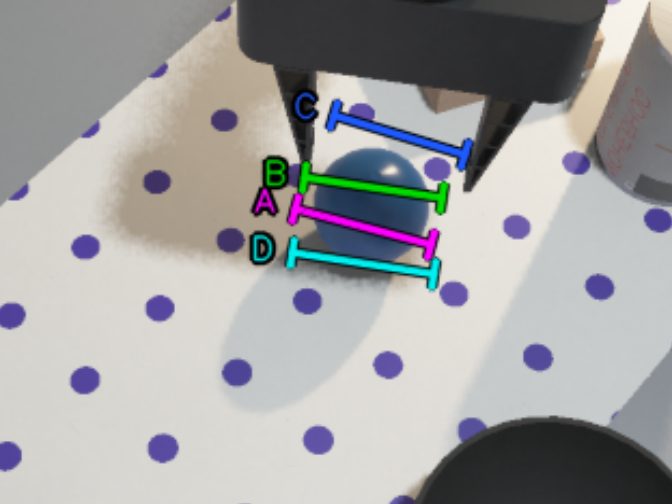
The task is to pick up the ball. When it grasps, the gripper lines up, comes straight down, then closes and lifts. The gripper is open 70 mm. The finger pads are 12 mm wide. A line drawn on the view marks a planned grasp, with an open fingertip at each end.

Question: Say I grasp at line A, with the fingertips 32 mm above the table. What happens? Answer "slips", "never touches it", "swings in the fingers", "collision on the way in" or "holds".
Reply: holds
